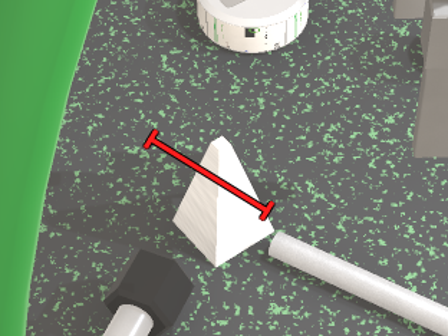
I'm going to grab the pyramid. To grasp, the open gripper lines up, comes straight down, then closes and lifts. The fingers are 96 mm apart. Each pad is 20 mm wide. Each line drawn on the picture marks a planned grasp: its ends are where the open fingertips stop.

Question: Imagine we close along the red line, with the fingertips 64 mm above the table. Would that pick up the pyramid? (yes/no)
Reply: yes
